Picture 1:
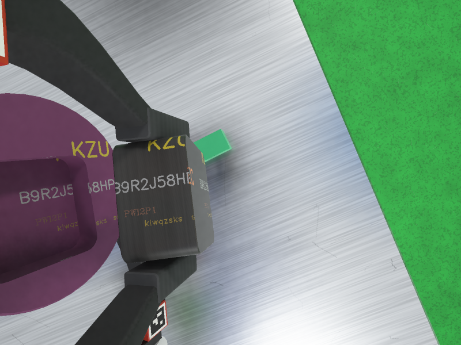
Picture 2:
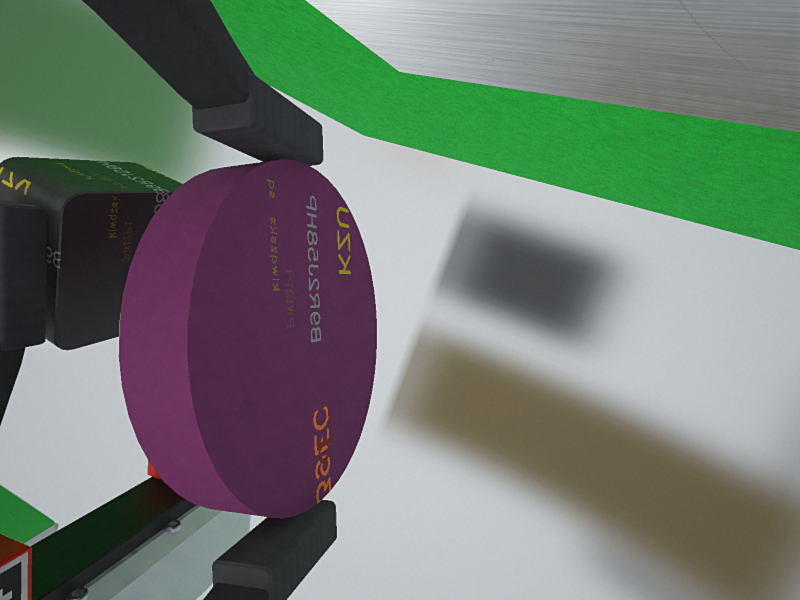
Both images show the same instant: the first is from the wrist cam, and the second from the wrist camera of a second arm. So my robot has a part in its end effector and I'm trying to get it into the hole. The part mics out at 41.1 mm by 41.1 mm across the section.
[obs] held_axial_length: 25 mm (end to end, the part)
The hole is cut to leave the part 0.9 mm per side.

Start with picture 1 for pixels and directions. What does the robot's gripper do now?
Swing the part's tail end 7° down in the image and 25° toward the camera, pivoting on its leading end. Roll it 11° counterclockwise, as seen from its tail end. Shift the part 2.6 mm down in the image and 19.2 mm toward the camera. Then slide it straight in.
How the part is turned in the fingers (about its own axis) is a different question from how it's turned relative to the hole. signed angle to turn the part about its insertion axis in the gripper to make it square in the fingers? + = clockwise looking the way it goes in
-8°
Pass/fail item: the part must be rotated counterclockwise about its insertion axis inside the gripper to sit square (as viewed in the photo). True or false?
True
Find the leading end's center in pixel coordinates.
x=140, y=203
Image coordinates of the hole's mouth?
x=43, y=212
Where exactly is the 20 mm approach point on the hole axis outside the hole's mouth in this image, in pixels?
x=75, y=211
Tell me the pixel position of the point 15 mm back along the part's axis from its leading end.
x=176, y=198
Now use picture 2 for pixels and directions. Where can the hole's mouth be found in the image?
x=246, y=339
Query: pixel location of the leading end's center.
x=138, y=266
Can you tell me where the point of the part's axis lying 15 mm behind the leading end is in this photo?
x=100, y=245
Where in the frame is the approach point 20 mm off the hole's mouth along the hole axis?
x=181, y=339
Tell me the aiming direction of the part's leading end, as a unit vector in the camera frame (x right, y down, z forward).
[0.85, 0.41, -0.32]
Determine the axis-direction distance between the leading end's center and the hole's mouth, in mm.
32.0
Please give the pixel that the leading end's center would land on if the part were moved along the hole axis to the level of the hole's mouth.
x=239, y=260
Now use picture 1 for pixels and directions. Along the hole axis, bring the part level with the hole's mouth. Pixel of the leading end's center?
x=88, y=205
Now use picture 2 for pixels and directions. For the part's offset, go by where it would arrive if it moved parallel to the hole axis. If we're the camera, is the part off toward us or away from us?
toward us
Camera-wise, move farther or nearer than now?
Farther
